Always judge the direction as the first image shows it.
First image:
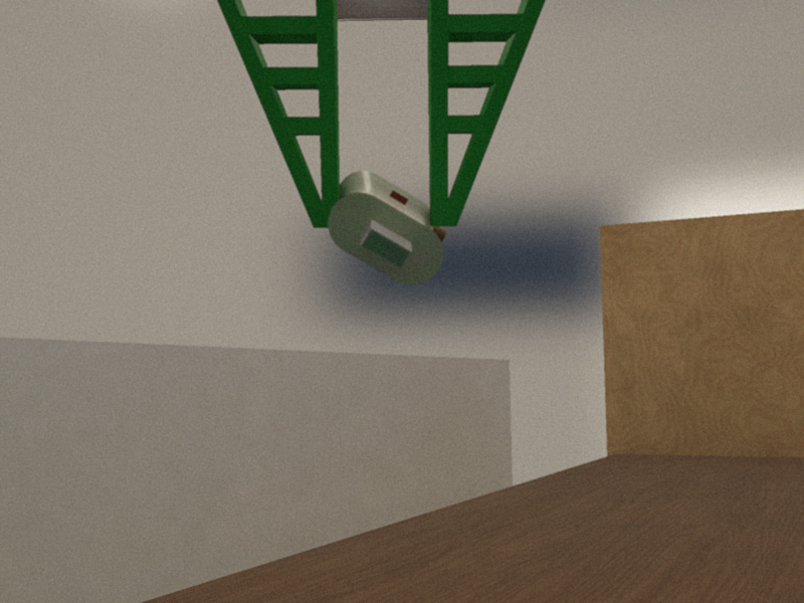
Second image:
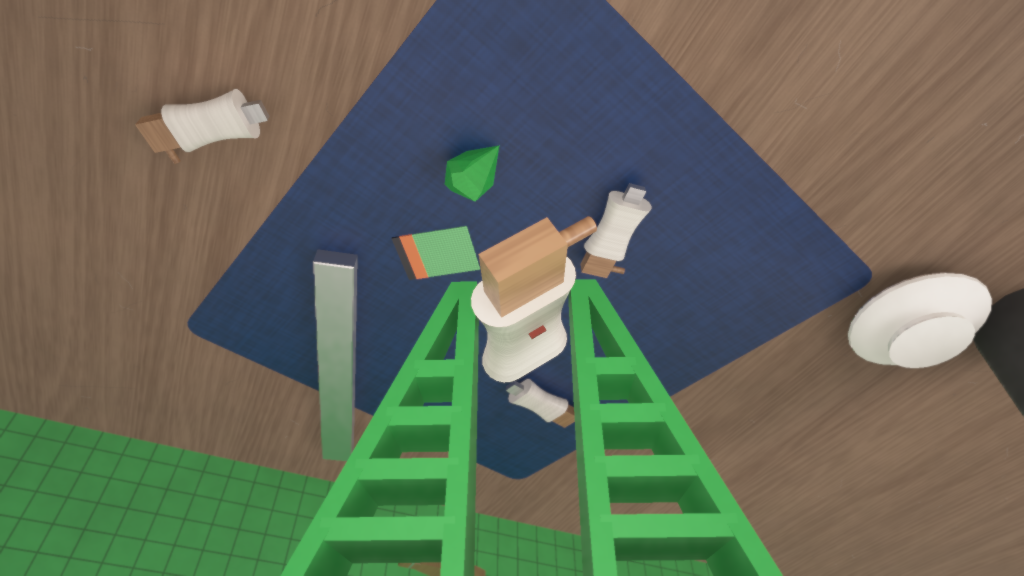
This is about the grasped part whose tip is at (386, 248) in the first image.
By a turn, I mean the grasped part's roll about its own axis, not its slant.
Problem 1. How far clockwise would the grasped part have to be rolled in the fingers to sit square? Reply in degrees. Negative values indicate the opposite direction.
-31
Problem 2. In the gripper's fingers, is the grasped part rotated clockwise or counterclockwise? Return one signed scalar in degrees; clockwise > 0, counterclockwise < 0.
+31
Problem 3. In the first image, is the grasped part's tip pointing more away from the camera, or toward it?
toward
